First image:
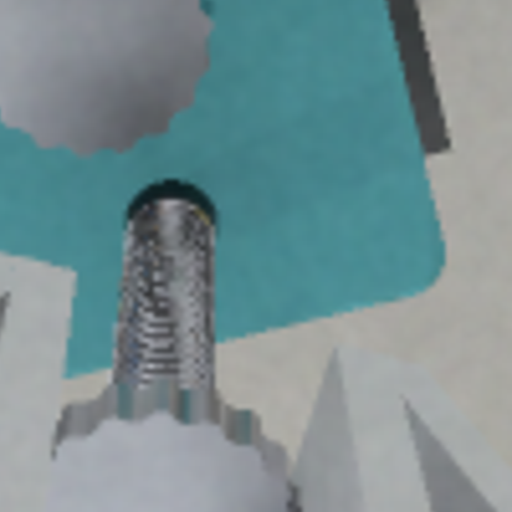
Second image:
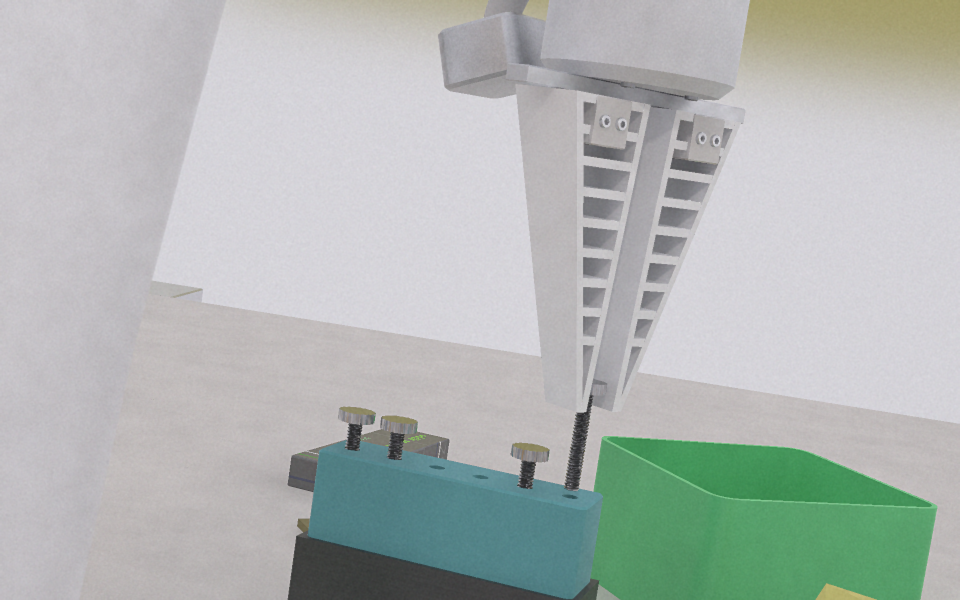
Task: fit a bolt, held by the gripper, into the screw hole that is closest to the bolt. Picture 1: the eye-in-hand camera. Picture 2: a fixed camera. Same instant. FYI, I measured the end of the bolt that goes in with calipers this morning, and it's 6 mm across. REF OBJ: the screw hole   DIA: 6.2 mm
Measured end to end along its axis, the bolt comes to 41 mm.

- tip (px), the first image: [170, 238]
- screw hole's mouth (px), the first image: [171, 224]
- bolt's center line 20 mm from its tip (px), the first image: [164, 365]
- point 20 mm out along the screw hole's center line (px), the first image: [164, 346]
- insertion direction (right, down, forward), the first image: [-0.02, -0.31, 0.95]
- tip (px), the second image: [571, 489]
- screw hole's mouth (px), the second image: [570, 496]
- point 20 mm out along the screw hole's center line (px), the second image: [578, 444]
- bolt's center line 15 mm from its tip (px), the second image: [577, 450]
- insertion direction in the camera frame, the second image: [-0.15, 0.98, 0.10]
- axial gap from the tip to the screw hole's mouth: 2.8 mm
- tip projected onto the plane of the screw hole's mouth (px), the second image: [570, 496]
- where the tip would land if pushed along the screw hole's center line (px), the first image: [171, 223]
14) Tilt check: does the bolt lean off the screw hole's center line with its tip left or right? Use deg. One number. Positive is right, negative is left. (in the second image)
0.0
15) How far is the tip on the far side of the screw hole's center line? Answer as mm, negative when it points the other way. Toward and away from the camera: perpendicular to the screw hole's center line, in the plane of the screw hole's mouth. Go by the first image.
0.0
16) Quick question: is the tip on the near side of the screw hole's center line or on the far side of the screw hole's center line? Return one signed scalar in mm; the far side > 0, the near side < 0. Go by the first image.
0.0
